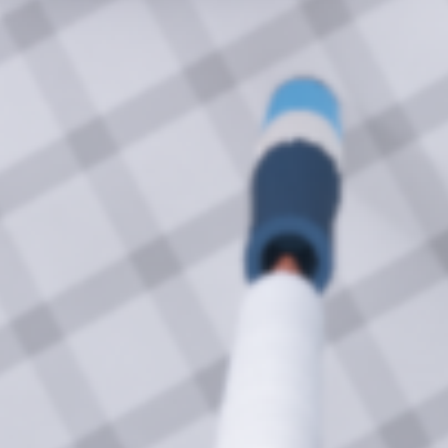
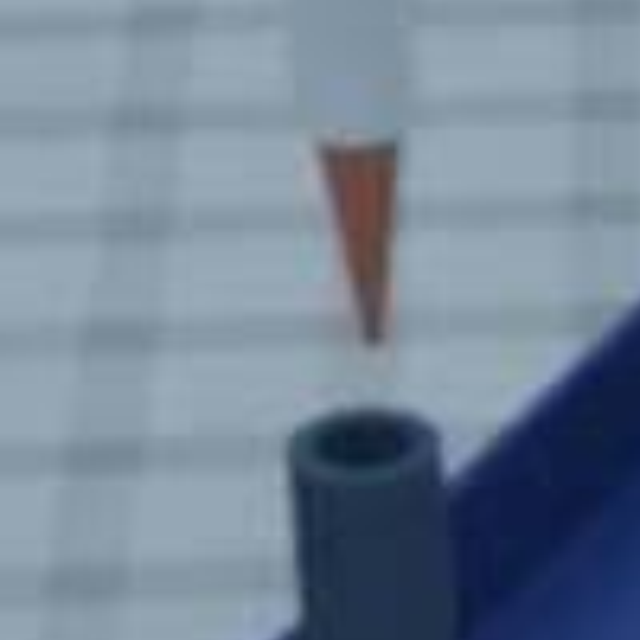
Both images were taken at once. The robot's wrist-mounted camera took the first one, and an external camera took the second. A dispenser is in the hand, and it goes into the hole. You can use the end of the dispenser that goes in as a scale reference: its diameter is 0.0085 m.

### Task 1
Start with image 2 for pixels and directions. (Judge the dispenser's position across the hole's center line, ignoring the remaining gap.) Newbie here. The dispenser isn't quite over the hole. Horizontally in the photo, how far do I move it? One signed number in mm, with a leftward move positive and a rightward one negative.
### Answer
+1.7 mm
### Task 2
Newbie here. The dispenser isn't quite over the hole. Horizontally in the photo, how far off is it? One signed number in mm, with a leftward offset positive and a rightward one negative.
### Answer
-1.7 mm
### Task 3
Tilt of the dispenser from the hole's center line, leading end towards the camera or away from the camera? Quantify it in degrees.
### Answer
0°
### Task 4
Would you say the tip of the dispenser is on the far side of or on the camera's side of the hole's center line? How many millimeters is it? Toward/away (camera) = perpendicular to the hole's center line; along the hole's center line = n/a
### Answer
far side, 2.4 mm
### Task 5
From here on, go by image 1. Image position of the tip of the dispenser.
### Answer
(287, 261)
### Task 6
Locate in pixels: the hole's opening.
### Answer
(288, 262)
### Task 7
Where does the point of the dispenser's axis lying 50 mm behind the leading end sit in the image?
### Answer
(274, 386)
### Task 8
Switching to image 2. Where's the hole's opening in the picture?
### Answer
(363, 444)
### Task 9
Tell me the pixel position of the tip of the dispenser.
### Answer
(374, 343)
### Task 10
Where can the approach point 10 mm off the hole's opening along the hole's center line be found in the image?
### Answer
(356, 354)
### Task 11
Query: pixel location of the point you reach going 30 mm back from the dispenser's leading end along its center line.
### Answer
(352, 66)
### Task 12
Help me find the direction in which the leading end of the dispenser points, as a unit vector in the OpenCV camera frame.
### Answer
[-0.05, 0.87, 0.49]
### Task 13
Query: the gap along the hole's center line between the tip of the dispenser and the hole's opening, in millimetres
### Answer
9.7 mm
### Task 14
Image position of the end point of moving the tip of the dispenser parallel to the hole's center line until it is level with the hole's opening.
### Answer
(380, 430)
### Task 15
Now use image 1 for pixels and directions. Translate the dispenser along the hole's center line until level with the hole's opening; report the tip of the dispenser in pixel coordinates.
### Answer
(289, 244)
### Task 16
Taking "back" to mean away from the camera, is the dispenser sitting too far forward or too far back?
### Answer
too far forward
